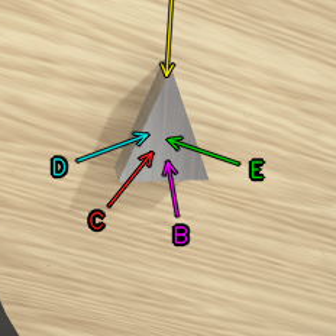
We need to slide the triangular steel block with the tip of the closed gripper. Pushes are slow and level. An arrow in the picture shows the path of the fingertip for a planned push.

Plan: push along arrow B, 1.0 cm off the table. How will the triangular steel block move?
It slides along with almost no turn.
